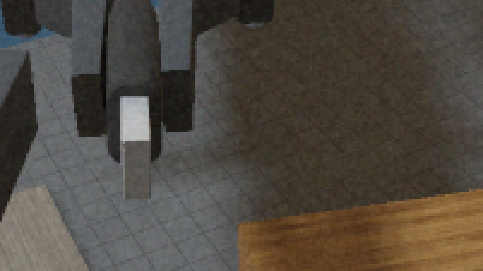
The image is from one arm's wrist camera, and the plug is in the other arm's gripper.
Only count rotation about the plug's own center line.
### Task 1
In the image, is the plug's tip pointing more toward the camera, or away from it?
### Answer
toward
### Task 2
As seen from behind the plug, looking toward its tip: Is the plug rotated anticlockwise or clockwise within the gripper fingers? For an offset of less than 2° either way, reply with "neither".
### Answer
anticlockwise
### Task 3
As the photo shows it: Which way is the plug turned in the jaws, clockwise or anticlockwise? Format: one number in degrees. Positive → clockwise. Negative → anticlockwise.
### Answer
4
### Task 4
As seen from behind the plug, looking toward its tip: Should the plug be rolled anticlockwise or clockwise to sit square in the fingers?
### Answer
clockwise
